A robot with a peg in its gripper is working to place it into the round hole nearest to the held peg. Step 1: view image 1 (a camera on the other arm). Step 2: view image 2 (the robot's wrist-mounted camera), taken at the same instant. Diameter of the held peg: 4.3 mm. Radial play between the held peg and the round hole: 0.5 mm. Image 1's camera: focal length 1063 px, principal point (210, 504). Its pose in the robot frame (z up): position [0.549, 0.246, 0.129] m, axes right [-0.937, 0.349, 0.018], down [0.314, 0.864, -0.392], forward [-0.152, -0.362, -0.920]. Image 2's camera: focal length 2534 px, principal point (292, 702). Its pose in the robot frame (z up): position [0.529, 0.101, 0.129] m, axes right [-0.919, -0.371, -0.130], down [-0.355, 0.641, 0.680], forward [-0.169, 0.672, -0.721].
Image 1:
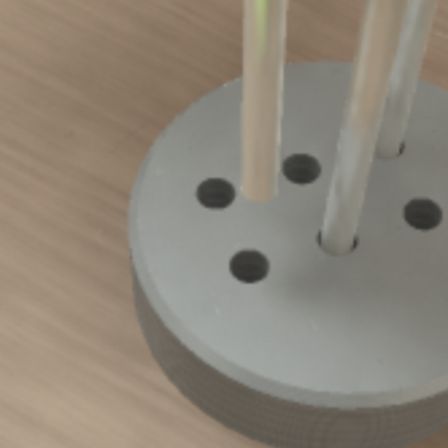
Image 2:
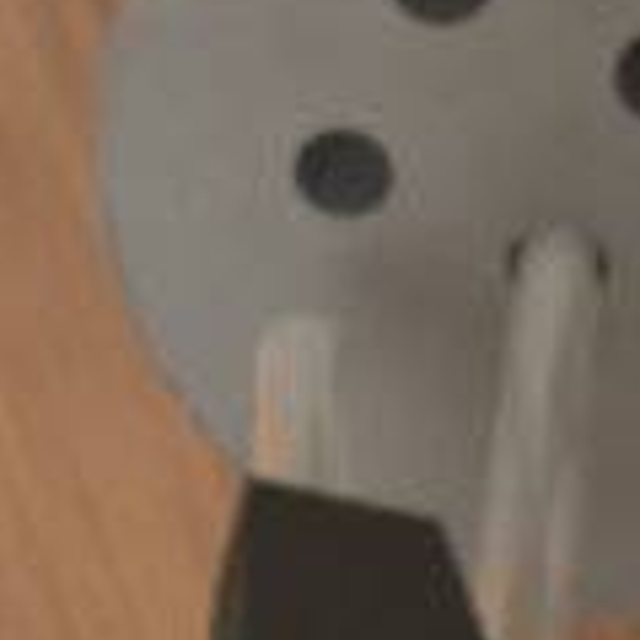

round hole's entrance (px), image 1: (249, 266)
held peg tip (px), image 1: (259, 190)
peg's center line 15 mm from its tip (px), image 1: (263, 71)
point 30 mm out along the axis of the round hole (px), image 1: (264, 91)
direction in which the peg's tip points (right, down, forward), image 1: [0.01, 0.58, 0.81]
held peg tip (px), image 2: (303, 356)
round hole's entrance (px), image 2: (343, 174)
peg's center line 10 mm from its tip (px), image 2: (303, 453)
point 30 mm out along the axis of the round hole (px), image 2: (263, 539)
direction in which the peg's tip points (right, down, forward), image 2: [0.00, -0.54, 0.84]
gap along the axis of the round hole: 15 mm
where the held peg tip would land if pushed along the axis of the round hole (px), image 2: (340, 184)
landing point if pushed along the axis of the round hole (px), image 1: (252, 269)

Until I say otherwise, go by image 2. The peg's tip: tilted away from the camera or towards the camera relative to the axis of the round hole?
away

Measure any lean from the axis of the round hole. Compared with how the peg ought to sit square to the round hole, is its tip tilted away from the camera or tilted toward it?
Away from the camera

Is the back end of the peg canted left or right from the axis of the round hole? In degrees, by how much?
5.5 degrees right

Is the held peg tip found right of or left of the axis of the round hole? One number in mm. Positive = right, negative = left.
0

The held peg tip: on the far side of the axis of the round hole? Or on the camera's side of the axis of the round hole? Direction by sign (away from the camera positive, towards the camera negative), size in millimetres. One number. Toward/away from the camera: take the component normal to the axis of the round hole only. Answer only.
1

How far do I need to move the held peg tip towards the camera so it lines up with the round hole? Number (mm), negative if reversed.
1
